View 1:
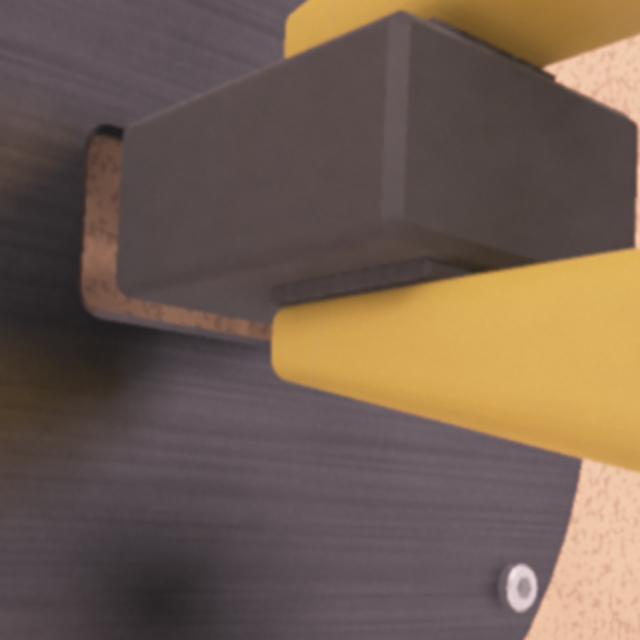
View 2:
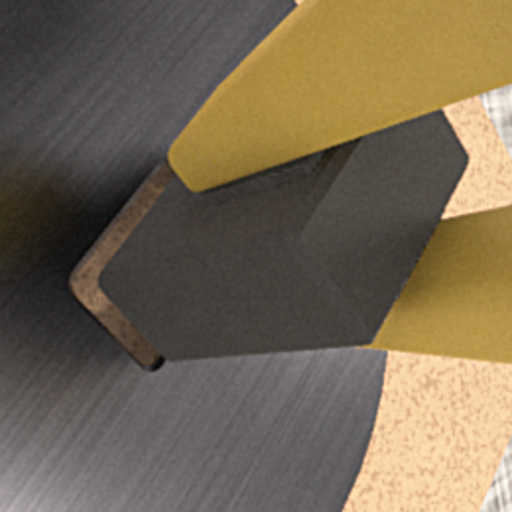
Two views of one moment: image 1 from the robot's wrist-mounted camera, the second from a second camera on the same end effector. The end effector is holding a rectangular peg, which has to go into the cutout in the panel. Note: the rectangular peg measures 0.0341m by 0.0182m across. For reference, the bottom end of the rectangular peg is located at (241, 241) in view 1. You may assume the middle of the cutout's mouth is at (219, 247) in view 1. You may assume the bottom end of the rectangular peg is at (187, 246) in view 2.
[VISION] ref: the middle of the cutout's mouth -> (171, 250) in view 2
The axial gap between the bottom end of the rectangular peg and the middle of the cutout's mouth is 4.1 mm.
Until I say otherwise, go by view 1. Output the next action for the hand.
It's lined up and straight, so slide it straight in.
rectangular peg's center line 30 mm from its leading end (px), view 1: (447, 189)
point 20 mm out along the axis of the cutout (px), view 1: (341, 217)
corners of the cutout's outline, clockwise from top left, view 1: (94, 128), (332, 199), (326, 349), (84, 305)
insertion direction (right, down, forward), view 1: [-0.64, 0.01, 0.77]
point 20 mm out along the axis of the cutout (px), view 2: (256, 228)
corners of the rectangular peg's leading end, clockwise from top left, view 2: (206, 142), (263, 216), (167, 356), (98, 283)
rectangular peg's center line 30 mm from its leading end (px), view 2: (333, 209)
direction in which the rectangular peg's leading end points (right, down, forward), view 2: [-0.64, 0.02, 0.77]
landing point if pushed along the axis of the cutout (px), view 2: (171, 250)
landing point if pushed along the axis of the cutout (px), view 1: (219, 246)
